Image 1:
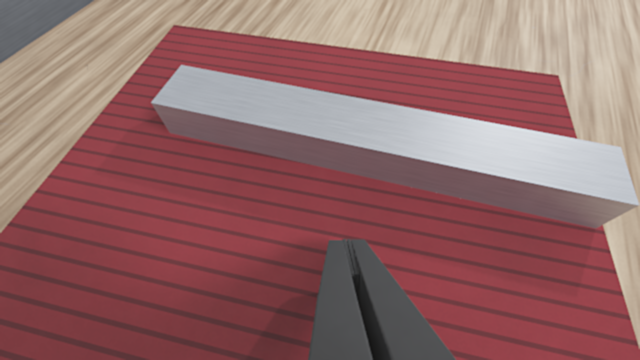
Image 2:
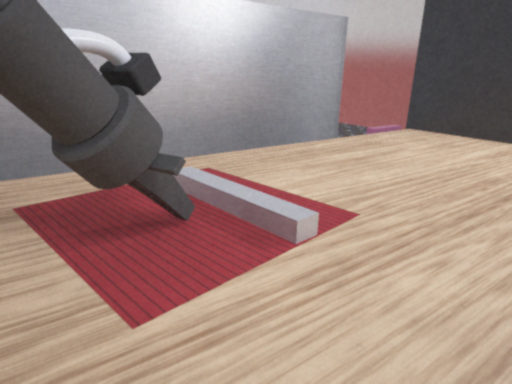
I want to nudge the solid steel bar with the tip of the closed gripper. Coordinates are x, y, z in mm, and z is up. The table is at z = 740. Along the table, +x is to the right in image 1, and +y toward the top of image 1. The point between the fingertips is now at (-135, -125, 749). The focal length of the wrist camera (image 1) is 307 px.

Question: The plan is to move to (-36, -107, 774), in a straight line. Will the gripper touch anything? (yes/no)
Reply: no

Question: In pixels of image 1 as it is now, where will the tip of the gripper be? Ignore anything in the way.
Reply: (634, 184)

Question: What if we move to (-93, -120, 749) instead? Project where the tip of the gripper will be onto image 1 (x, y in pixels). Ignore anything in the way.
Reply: (451, 246)
